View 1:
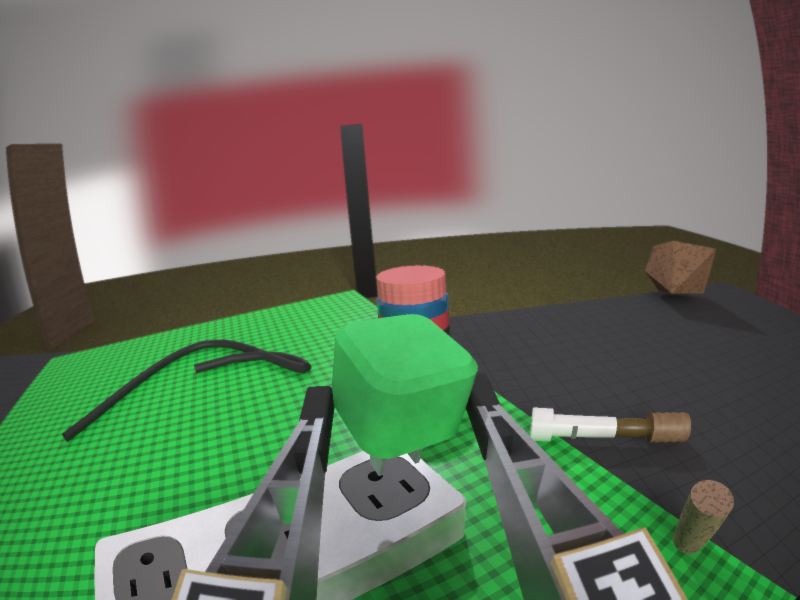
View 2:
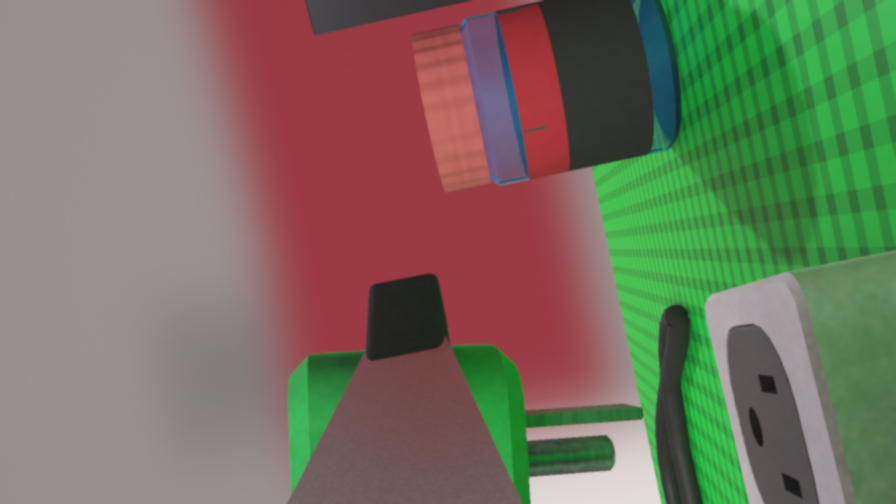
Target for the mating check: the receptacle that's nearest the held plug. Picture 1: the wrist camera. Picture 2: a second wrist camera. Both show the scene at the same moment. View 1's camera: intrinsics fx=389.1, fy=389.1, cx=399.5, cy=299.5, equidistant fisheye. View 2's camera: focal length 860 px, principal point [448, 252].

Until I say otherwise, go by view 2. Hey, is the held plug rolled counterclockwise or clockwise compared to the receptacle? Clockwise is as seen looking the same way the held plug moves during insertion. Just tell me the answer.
clockwise
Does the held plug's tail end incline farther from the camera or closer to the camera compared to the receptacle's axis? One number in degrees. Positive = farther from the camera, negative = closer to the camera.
-13
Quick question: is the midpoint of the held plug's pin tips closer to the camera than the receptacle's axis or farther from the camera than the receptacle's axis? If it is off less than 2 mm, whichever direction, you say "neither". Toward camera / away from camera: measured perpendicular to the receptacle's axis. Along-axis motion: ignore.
closer
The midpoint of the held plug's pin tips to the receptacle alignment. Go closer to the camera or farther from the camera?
farther
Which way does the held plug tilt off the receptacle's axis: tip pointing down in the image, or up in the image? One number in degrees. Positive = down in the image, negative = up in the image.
6
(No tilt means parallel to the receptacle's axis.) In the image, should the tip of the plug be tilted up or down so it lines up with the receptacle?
up
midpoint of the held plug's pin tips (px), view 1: [386, 451]
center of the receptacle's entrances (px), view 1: [383, 485]
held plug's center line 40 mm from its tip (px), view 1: [406, 346]
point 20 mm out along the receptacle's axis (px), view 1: [377, 443]
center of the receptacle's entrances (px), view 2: [767, 430]
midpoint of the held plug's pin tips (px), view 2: [625, 458]
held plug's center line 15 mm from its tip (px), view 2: [510, 467]
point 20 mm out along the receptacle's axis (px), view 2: [617, 458]
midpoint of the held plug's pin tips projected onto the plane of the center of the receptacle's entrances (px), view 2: [777, 429]
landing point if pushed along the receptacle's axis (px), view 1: [391, 492]
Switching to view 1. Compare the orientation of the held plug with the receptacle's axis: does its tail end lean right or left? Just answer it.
right
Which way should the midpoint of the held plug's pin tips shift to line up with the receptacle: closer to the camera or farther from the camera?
farther
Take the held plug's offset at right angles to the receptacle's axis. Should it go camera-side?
No.
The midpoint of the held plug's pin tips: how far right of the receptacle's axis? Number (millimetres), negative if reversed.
2.5
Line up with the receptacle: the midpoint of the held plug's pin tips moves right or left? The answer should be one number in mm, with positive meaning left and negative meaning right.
2.5
